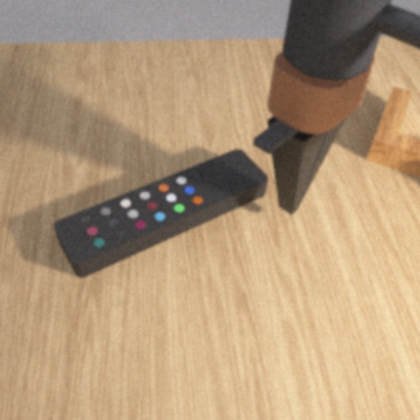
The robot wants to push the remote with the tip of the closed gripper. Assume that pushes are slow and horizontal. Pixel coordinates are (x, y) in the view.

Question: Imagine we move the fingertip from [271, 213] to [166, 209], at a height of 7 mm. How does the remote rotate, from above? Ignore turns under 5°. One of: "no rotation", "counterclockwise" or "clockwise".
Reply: counterclockwise
